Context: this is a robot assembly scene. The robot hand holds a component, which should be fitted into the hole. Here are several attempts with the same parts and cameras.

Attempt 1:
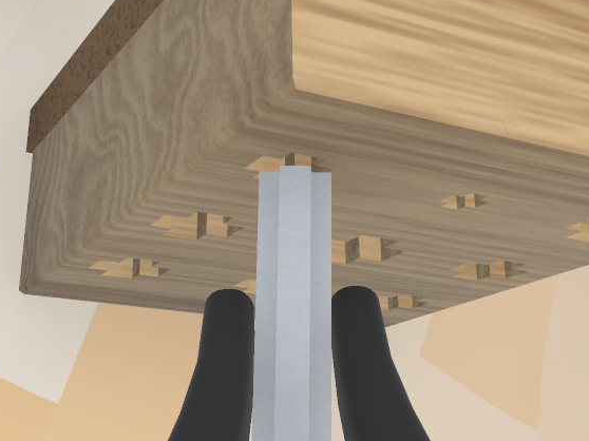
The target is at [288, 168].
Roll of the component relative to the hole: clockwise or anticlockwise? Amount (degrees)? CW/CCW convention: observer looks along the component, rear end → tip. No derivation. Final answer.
30 deg anticlockwise
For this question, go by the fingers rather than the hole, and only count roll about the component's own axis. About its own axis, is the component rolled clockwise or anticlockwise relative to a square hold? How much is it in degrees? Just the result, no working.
0 deg
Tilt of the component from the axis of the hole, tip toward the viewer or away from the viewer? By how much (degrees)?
3 deg toward
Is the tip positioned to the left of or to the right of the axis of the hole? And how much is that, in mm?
1.0 mm right
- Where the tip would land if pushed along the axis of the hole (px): [295, 164]

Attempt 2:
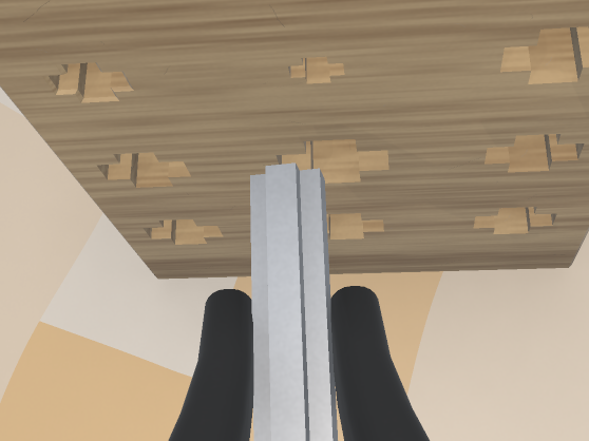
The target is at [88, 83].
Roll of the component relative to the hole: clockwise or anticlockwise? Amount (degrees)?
5 deg anticlockwise
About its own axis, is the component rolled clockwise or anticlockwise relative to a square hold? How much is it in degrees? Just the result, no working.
11 deg anticlockwise
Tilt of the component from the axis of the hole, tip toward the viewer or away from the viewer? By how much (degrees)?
0 deg
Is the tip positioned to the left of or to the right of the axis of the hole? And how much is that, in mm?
31.3 mm right
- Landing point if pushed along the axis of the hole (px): [287, 117]

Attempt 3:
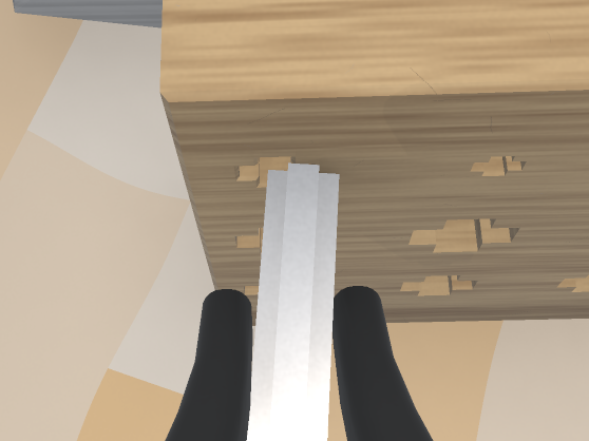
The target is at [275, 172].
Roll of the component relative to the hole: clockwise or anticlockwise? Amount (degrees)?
0 deg
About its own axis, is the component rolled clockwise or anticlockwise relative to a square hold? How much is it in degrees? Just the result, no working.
0 deg
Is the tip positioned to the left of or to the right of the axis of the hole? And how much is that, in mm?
4.4 mm right
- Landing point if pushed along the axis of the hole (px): [303, 173]

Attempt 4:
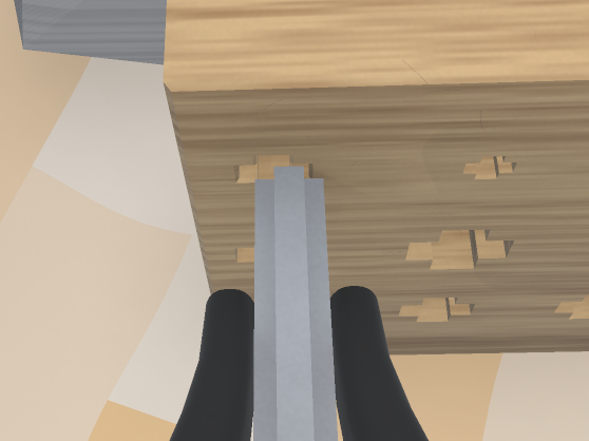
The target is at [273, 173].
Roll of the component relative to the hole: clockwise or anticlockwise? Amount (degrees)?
0 deg
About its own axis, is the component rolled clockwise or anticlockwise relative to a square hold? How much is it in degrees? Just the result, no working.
0 deg
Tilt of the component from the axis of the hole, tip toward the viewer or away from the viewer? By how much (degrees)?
13 deg away
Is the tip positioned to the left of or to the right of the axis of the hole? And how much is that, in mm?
2.5 mm right
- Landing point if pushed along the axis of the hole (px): [289, 180]

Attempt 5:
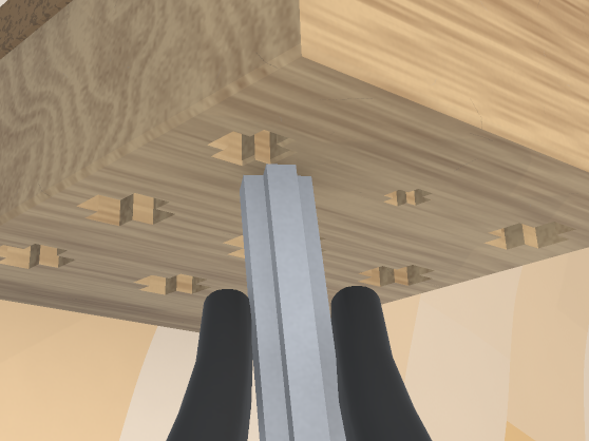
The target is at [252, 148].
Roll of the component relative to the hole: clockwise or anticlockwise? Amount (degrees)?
31 deg anticlockwise
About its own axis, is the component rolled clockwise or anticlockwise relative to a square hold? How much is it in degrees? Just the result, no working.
11 deg clockwise
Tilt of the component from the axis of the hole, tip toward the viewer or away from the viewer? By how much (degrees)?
11 deg away
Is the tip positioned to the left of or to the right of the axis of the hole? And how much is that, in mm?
3.4 mm right
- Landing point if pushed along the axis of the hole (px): [274, 175]

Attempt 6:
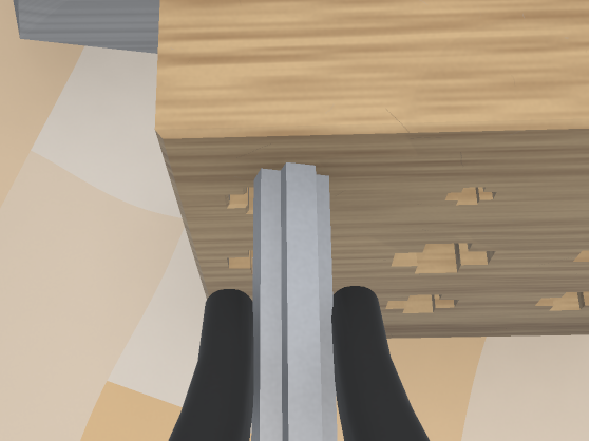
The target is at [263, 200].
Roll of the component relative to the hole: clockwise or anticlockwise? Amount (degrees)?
16 deg clockwise
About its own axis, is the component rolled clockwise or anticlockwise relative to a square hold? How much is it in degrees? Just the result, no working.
16 deg clockwise
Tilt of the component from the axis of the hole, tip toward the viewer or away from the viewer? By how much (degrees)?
2 deg away
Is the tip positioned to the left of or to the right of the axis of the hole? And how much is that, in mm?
4.7 mm right
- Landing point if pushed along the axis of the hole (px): [291, 175]

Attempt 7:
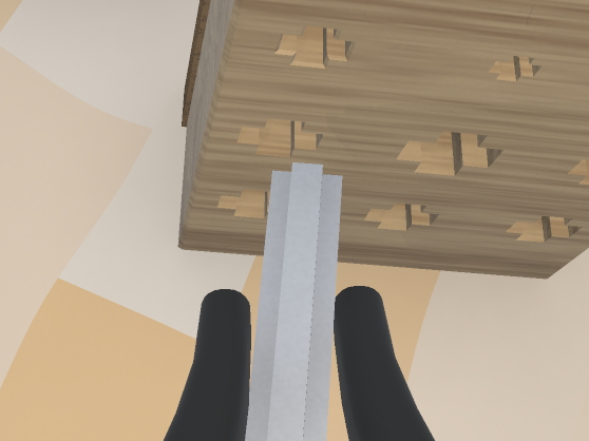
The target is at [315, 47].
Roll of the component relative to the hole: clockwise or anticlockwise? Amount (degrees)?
11 deg anticlockwise
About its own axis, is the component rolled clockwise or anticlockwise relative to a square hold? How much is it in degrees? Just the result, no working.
0 deg
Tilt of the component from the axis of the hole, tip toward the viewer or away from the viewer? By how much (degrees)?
4 deg away
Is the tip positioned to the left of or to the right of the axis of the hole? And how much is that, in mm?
1.2 mm left
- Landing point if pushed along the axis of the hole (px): [307, 60]

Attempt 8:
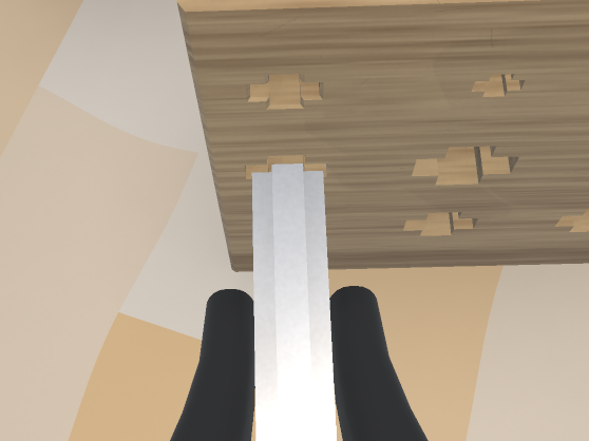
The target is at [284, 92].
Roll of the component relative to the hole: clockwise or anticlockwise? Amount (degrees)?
0 deg
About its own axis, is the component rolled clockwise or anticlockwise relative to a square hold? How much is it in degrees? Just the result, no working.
0 deg
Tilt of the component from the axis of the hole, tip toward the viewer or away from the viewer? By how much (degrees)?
0 deg
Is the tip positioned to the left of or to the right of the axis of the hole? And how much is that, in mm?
0.0 mm
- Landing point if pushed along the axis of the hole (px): [284, 92]
